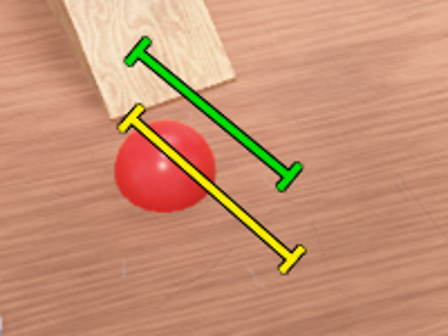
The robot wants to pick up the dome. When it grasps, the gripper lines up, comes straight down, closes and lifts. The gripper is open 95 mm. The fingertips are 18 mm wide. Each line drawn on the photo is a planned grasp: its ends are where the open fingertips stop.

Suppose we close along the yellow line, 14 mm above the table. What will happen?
It slips out of the fingers as they lift.
